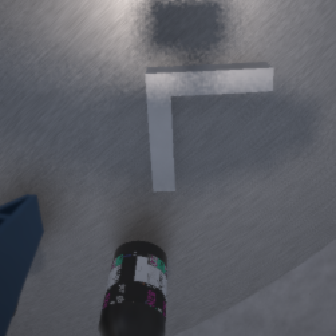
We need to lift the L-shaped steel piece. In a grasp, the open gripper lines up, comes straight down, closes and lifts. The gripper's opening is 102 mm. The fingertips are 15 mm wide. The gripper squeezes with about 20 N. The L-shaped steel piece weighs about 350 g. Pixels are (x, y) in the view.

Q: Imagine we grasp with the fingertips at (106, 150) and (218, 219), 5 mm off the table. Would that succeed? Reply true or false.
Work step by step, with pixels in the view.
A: Way in: clear.
The fingers overlap it by 15 mm from their tips.
They meet a corner or a slope.
That's too steep for friction to hold.
Answer: false
